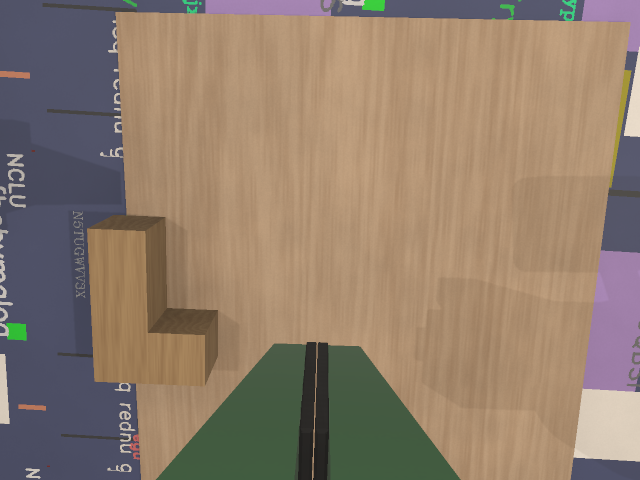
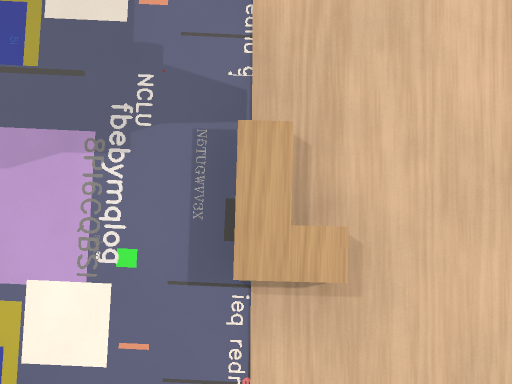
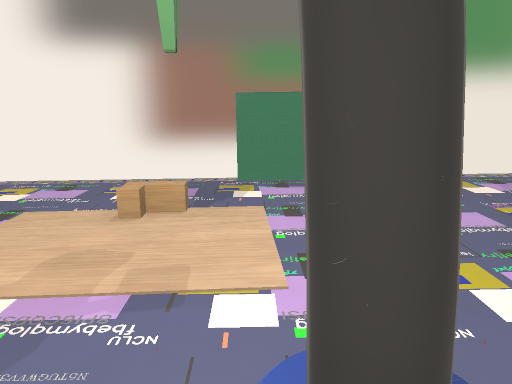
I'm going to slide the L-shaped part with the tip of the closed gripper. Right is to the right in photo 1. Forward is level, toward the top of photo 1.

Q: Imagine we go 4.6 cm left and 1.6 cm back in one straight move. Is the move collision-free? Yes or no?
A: Yes
